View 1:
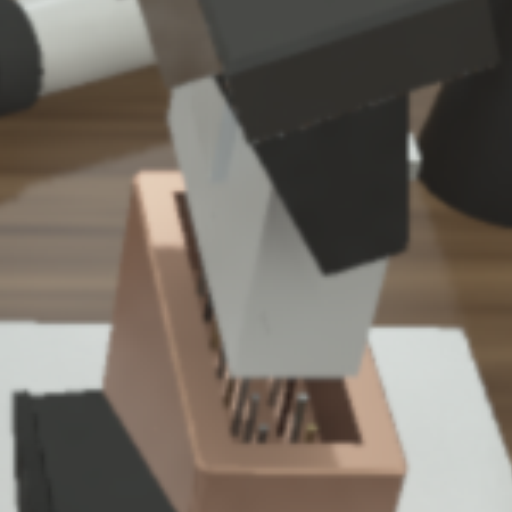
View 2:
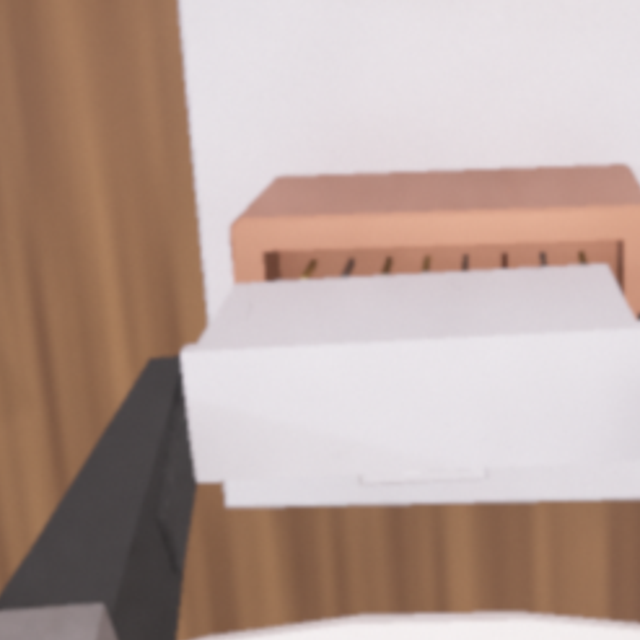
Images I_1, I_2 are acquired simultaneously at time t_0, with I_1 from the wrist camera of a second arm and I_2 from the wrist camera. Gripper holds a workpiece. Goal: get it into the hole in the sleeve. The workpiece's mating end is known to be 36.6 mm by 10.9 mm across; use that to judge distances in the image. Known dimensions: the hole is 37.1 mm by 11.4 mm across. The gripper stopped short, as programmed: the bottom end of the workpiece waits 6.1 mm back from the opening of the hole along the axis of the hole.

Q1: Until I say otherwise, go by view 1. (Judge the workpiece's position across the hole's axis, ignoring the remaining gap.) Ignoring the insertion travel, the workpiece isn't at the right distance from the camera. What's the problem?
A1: It's too far from the camera.

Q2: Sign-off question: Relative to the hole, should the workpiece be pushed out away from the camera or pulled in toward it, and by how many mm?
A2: In toward the camera, 1.5 mm

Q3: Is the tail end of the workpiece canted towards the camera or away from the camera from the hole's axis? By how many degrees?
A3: 2° towards

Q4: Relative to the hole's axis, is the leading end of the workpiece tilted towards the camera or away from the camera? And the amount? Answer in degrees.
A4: 2° away

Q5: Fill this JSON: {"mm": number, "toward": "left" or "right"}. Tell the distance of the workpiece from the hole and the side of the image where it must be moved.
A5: {"mm": 1.6, "toward": "right"}

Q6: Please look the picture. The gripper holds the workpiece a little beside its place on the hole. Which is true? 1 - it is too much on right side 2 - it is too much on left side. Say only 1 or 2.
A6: 2

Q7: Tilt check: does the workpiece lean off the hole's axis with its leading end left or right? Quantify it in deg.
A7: 1° left

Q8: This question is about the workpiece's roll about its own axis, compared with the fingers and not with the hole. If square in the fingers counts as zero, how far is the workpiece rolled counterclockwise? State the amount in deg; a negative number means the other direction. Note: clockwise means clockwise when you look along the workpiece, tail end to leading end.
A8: -2
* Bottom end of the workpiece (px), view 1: (257, 243)
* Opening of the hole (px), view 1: (262, 310)
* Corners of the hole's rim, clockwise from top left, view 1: (171, 190), (288, 192), (364, 444), (232, 443)
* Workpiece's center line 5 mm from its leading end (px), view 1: (266, 199)
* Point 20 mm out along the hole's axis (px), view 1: (298, 127)
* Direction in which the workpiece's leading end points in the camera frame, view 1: [-0.04, 0.73, 0.68]
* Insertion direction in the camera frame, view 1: [-0.03, 0.76, 0.65]
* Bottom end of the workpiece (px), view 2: (423, 326)
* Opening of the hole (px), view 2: (444, 299)
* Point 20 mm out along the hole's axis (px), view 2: (434, 357)
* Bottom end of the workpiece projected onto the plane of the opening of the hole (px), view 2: (426, 310)
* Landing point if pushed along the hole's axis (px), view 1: (246, 297)
